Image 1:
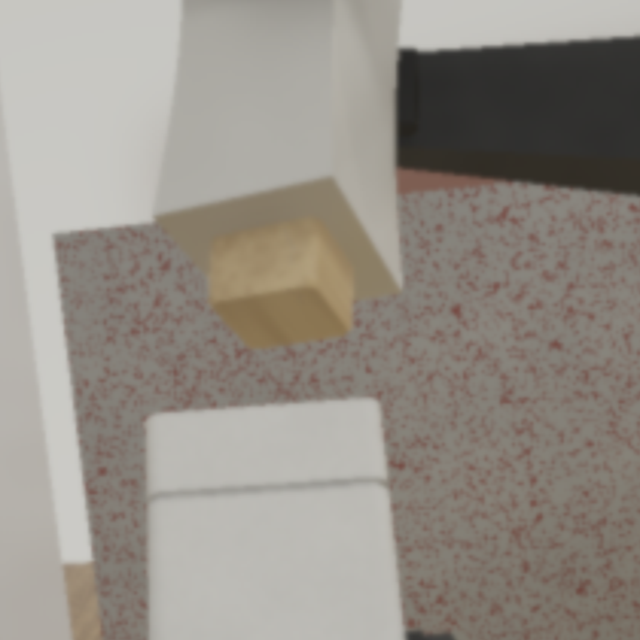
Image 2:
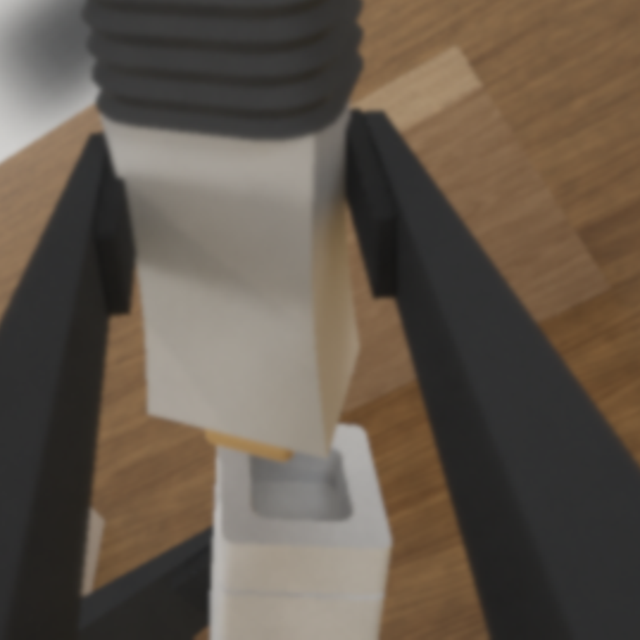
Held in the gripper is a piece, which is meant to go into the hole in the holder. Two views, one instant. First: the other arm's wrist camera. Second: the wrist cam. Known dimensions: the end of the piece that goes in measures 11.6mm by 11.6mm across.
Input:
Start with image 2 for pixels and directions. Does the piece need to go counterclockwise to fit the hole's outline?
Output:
Yes
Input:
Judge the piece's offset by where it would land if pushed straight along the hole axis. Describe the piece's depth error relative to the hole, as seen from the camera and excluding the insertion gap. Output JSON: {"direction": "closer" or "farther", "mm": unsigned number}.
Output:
{"direction": "closer", "mm": 3.3}
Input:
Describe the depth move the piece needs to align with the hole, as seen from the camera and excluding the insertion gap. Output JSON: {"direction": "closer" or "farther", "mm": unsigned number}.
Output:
{"direction": "farther", "mm": 3.3}
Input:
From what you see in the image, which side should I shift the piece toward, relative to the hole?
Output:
The right
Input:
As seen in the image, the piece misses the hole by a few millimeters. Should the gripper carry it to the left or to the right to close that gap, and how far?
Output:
To the right, 5.7 mm
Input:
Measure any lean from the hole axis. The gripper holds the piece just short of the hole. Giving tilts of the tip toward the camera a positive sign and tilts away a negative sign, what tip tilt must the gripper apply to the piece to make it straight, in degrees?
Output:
+7°
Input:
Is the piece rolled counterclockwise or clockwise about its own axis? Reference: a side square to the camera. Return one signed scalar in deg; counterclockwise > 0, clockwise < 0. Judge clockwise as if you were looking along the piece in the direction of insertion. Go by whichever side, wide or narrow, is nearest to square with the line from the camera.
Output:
-21
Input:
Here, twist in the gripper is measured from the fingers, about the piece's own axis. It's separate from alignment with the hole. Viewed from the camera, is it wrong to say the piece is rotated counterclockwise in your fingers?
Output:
Yes
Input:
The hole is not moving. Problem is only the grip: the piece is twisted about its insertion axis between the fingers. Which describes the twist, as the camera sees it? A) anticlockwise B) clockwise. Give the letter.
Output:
B
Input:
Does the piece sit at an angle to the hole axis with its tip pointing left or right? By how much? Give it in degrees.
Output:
right, 6°
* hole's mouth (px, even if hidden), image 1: x=264, y=460
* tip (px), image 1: x=280, y=319
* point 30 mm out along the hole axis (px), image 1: x=249, y=219
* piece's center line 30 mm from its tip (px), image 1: x=292, y=62
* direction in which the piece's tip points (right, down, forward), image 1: [-0.06, 0.97, -0.24]
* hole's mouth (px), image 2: x=298, y=479
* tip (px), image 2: x=259, y=419
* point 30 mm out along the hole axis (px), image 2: x=314, y=296
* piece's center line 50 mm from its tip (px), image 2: x=231, y=82
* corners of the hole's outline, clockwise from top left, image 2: x=248, y=442, x=339, y=445, x=354, y=520, x=253, y=517
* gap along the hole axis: 12.4 mm
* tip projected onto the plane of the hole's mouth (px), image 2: x=255, y=492
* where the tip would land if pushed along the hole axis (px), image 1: x=288, y=428
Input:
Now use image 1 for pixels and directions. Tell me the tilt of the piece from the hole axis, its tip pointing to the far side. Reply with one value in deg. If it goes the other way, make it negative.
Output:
7
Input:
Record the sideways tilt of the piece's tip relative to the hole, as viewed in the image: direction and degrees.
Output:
Left, 6°
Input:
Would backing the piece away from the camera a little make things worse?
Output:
No
